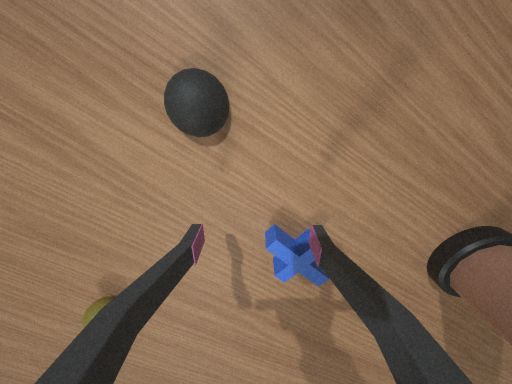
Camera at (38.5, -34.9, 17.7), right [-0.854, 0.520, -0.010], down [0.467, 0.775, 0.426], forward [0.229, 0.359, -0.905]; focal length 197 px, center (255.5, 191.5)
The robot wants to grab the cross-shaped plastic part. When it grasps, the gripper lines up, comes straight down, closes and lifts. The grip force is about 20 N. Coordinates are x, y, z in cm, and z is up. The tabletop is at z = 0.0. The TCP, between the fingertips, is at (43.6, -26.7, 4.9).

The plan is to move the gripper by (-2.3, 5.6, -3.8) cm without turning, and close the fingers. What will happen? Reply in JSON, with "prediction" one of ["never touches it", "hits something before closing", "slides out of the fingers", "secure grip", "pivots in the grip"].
{"prediction": "secure grip"}
